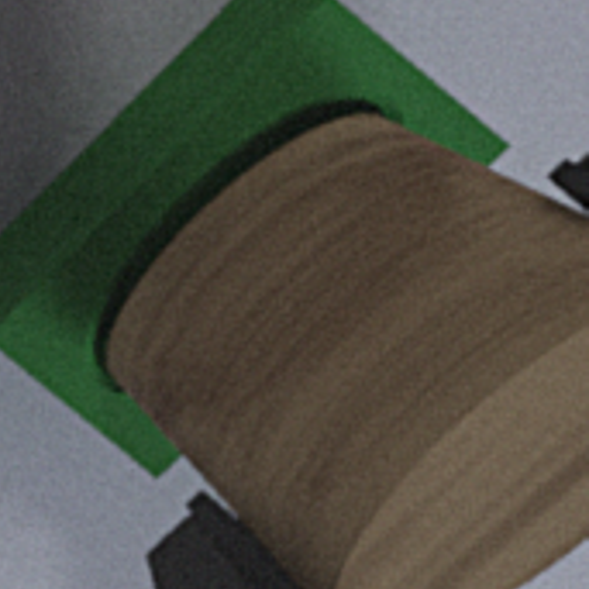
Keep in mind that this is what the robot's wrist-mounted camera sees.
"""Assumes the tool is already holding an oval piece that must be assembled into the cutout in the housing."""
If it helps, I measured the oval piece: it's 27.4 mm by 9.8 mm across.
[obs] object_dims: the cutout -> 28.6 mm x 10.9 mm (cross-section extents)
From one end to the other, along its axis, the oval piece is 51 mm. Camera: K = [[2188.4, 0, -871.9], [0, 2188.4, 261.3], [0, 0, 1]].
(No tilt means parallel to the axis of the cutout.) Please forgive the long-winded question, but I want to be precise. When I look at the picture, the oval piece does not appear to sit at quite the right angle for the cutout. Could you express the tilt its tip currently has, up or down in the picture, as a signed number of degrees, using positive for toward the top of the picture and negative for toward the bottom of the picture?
-2°
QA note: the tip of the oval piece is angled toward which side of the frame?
Right
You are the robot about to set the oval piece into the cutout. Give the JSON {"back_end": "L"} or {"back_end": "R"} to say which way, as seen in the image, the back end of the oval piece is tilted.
{"back_end": "L"}
